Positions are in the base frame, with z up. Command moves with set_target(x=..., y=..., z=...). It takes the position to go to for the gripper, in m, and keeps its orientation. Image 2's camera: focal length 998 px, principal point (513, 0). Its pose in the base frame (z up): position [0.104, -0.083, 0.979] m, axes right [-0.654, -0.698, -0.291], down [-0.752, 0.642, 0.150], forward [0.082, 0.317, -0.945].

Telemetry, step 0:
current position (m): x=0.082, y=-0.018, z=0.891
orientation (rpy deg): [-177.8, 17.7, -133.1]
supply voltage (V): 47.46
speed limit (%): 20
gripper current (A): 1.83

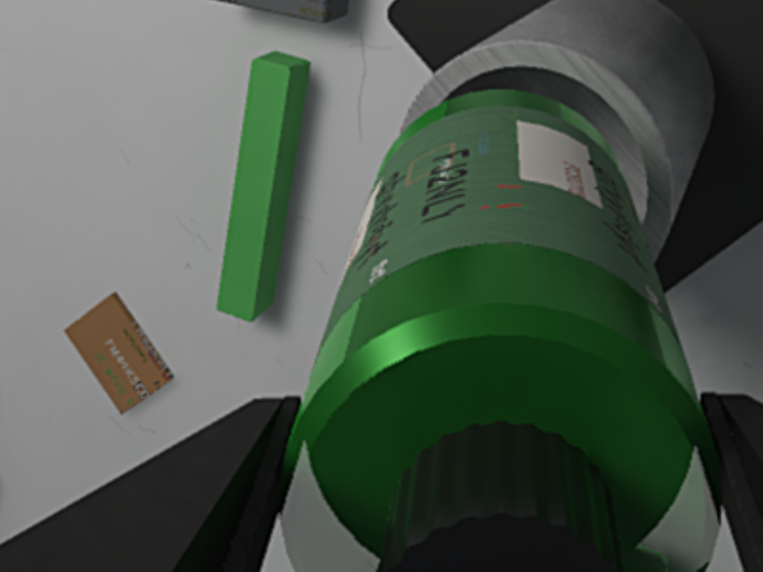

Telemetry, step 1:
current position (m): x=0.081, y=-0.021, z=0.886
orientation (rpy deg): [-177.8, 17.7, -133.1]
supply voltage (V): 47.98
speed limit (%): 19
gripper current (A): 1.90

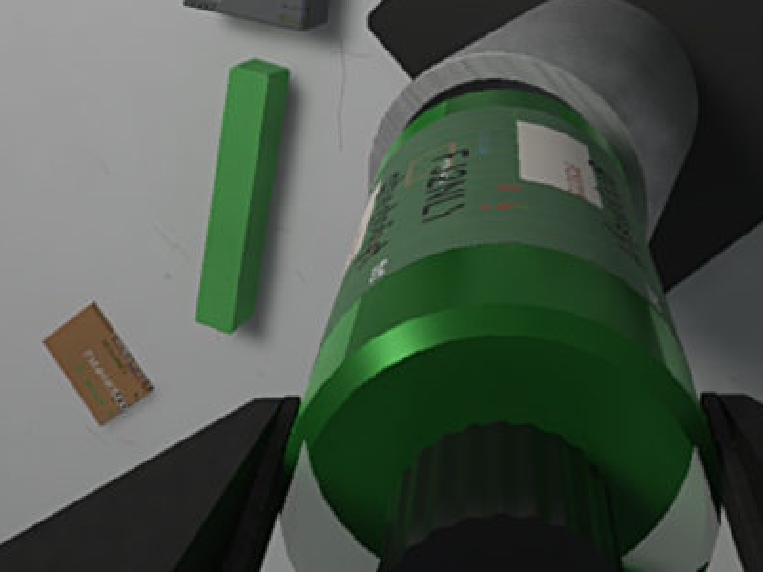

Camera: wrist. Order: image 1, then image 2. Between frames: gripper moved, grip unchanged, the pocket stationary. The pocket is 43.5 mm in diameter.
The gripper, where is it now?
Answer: x=0.081, y=-0.021, z=0.886
